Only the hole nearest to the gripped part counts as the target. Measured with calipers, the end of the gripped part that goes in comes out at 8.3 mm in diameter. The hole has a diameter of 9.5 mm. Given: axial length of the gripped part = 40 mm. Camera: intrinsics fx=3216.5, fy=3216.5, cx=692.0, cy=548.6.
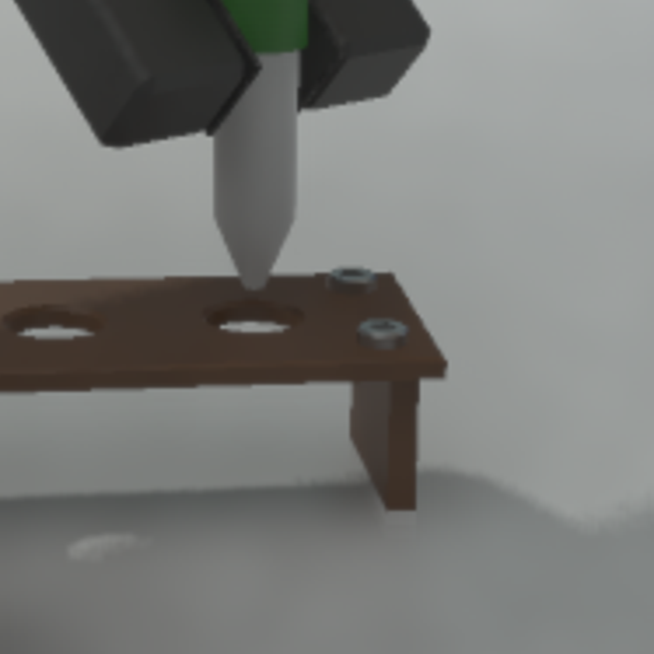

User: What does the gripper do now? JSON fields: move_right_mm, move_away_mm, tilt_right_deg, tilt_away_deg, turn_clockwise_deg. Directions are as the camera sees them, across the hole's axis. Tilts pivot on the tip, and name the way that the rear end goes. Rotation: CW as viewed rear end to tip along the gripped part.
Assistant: {"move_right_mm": 0.0, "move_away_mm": 0.0, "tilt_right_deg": 0, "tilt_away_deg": 0, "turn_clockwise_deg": 0}
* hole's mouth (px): [253, 315]
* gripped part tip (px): [253, 286]
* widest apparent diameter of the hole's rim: 94 px
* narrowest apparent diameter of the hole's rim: 29 px
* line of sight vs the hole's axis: 72 degrees
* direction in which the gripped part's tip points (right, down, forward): [-0.06, 0.93, 0.37]
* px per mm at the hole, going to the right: 9.9
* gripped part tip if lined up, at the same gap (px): [253, 286]
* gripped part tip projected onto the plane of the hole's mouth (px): [253, 315]
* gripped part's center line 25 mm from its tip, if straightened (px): [256, 43]
